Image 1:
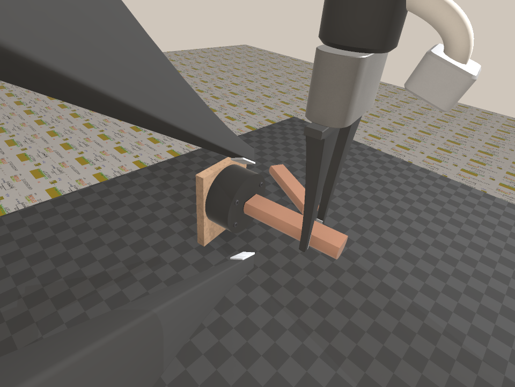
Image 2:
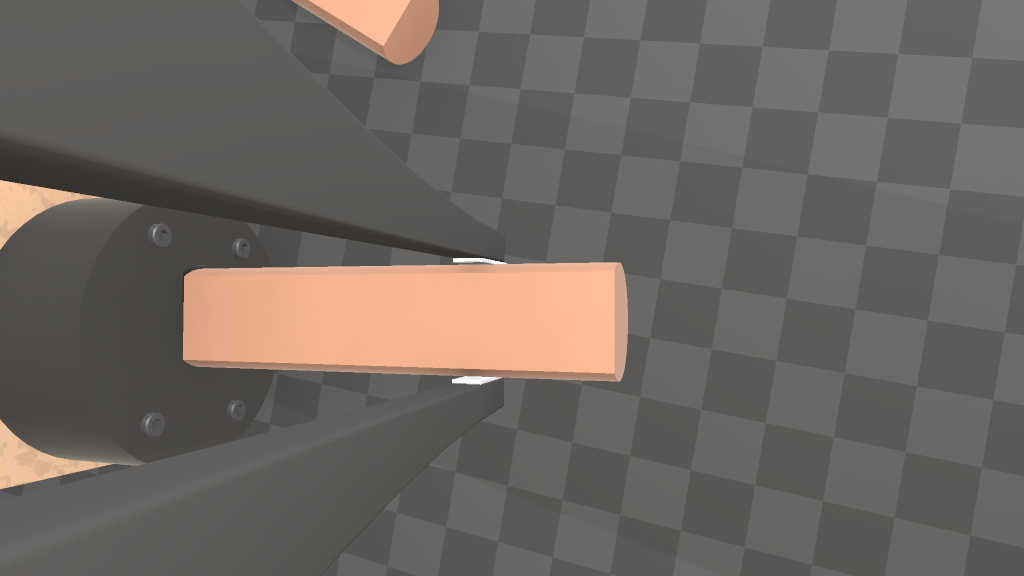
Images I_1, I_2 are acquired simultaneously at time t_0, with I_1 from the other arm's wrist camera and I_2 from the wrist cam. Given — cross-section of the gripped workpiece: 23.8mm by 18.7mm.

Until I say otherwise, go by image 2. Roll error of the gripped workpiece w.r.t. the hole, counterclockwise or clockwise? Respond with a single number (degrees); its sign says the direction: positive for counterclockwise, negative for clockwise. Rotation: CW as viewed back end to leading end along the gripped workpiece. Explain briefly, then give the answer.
Across its leading end, its midline runs from (203, 366) to (205, 268)
Matched to the hole, that would run from (202, 366) to (205, 269)
So it's rolled about 1° counterclockwise
So: 1
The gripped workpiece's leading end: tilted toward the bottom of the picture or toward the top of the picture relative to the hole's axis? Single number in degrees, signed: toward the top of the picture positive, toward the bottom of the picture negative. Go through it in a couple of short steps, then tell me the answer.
Leading end at (204, 317)
50 mm back along its center line: (390, 319)
If it were straight, that would be at (390, 319)
The difference has a component of 0.0 px toward the bottom of the picture
At about 4.52 px/mm, that's 0.0 / 4.52 = 0.0 mm
Its back end leans asin(0.0 / 50) = 0° that way
So: 0
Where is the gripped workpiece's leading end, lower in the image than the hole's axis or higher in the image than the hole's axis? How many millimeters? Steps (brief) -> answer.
Leading end at (204, 317), hole at (203, 314)
Gap along the axis ≈ 1.4 mm
Pushed straight in, it lands at (199, 317)
Its miss has a component of 3.0 px toward the bottom of the picture
Scale that way ≈ 4.11 px/mm
Offset = 3.0 / 4.11 = 0.7 mm
So: 0.7 mm lower
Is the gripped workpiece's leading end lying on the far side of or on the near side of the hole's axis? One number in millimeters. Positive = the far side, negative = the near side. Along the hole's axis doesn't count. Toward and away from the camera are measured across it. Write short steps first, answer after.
Image 2: leading end at (204, 317), hole at (203, 314)
Image 1: leading end at (250, 203), hole at (249, 203)
Let g be the gap along the axis, d the offset away from image 2's camera, and s the offset downward in image 2
s ≈ 0.7 mm
In image 2 it looks 0.3 mm out along the axis: 0.75 g + 0.66 d = 0.3
In image 1 it looks -0.4 mm across the axis (down is positive): 0.75 d + 0.66 s = -0.4
Solving: g = 1.4 mm, d = -1.1 mm
So: -1.1
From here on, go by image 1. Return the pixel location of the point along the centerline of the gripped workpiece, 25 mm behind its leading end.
(270, 213)
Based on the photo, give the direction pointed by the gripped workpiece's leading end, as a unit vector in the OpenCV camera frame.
[-0.82, -0.38, 0.42]
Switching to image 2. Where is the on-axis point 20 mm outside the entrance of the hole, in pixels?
(272, 315)
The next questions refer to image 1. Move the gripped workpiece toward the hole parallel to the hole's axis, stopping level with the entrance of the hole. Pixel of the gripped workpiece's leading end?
(249, 202)
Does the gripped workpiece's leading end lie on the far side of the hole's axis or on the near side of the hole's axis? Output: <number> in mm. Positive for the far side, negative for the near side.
-1.3
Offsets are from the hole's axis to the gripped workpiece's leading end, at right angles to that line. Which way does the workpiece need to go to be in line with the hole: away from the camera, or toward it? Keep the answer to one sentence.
It needs to go away from the camera.
